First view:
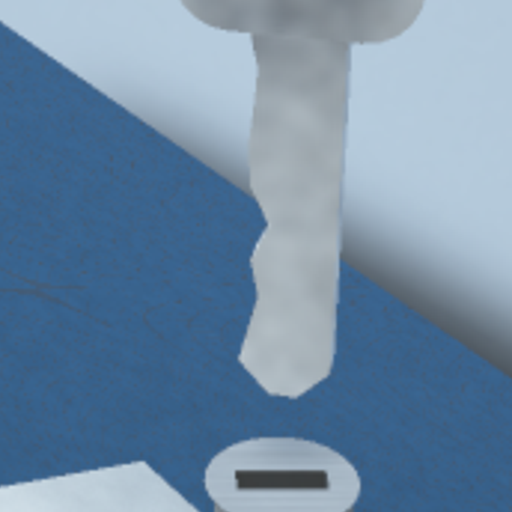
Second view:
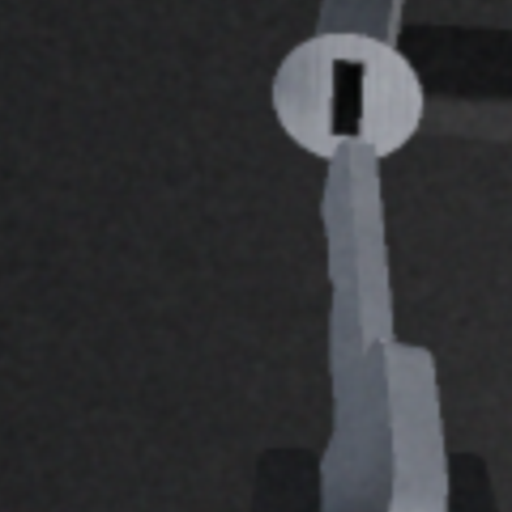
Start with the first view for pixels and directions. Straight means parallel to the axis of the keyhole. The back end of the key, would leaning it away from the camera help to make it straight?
Yes

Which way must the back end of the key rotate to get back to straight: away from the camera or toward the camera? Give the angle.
Away from the camera, 8°

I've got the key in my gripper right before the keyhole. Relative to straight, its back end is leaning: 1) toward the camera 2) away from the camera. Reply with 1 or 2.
1

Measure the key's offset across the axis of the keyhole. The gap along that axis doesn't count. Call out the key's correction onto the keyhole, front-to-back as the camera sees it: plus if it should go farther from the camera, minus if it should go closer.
+1 mm

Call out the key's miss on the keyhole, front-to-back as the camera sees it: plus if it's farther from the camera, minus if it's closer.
-1 mm

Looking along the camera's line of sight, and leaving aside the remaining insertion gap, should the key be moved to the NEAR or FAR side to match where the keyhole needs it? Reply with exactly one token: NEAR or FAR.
FAR

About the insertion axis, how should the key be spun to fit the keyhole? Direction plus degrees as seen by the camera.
CCW 15°
